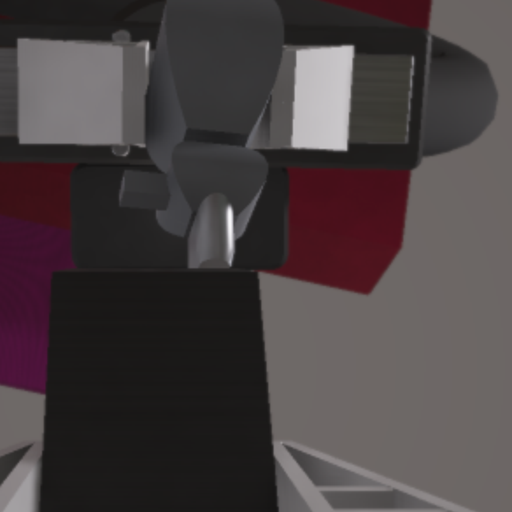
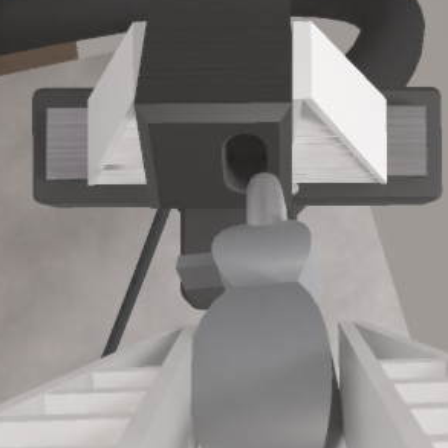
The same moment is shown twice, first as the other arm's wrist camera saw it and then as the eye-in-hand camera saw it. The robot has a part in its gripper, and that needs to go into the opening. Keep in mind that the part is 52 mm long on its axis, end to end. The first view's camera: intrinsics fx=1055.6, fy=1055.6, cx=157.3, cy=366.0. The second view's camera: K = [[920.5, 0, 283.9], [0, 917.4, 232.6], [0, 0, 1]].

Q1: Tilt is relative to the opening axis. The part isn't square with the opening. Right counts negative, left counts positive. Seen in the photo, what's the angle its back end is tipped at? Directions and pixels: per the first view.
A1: -2°
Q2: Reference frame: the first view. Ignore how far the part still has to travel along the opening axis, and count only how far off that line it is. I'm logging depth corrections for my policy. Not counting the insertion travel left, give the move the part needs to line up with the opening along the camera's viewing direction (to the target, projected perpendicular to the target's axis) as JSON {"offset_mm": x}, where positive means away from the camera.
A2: {"offset_mm": -5.3}
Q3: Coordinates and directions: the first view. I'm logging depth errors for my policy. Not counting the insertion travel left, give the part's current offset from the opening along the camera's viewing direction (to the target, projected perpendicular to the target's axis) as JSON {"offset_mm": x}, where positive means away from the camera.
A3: {"offset_mm": 5.3}
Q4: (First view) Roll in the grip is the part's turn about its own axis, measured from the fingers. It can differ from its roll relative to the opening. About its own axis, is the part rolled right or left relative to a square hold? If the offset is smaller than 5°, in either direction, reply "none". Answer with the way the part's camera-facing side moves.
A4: Right
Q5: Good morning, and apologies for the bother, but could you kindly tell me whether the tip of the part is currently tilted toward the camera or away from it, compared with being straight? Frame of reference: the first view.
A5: Away
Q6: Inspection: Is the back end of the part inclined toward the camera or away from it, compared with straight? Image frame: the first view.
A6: The back end is inclined 8° toward the camera.
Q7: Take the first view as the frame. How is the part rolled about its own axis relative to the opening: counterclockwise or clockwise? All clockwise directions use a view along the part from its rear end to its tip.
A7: Counterclockwise
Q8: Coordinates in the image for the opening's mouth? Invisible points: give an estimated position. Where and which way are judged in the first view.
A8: (190, 318)
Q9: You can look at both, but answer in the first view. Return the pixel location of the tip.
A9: (211, 275)
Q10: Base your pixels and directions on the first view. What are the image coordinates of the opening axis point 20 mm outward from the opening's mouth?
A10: (185, 206)
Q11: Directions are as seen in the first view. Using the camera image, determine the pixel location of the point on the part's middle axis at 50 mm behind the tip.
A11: (208, 12)
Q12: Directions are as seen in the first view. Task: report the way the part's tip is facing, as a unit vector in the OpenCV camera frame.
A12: [-0.01, 0.90, -0.43]
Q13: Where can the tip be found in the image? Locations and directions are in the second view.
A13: (266, 191)
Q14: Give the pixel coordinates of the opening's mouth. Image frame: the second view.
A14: (245, 164)
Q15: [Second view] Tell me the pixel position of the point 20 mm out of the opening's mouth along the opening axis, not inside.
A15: (243, 254)
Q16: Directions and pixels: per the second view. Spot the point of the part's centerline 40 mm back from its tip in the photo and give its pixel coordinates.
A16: (273, 433)
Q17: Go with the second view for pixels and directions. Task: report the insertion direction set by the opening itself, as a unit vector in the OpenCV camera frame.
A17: [-0.01, -0.74, 0.67]
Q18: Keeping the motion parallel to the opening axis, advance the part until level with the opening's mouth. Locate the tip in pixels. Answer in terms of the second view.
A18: (266, 142)
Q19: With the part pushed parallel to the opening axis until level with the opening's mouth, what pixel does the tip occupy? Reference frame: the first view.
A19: (214, 339)
